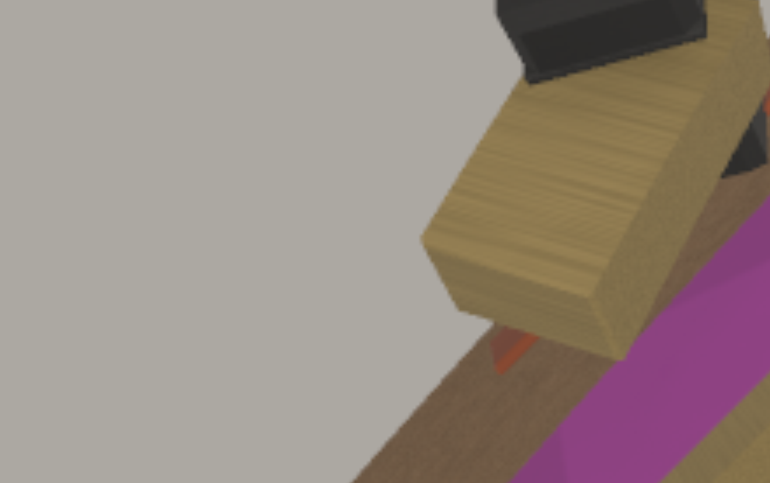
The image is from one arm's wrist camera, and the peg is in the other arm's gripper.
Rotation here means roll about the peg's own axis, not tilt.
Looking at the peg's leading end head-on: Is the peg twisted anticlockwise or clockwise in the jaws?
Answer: Clockwise
